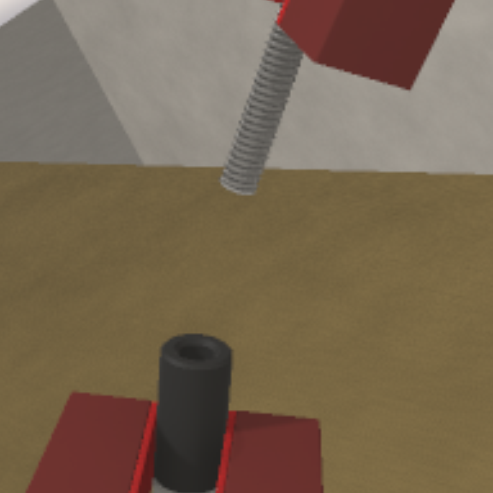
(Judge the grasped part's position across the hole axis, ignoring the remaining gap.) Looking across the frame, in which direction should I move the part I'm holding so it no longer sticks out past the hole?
To the left.

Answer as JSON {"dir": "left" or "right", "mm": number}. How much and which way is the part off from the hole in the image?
{"dir": "right", "mm": 3.1}

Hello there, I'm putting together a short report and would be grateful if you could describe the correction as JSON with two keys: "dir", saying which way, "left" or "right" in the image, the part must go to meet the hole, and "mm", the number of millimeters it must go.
{"dir": "left", "mm": 3.1}

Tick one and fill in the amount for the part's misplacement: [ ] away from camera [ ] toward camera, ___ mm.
Toward camera, 10.1 mm

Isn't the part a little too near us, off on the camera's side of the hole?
Yes

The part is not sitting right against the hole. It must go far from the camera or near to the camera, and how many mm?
Far from the camera, by 10.1 mm.

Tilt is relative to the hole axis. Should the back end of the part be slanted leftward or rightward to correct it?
It should be slanted leftward.

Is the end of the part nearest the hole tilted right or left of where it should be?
left

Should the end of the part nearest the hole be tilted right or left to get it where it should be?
right
